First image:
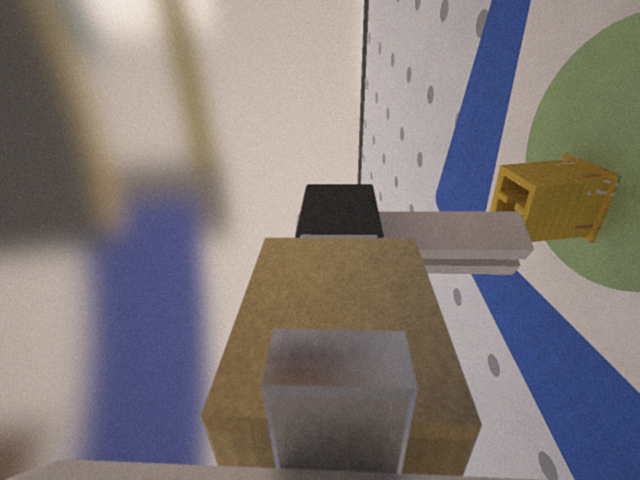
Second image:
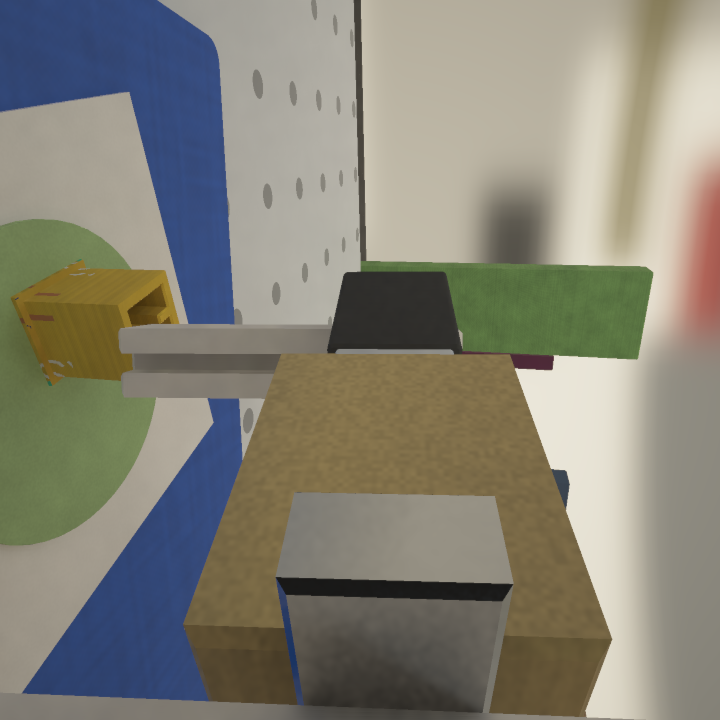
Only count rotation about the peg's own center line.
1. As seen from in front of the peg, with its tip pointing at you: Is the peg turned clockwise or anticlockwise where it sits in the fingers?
anticlockwise

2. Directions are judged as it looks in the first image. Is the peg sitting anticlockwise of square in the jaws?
no

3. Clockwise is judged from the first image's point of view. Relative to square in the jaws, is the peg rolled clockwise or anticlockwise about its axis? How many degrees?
24° clockwise
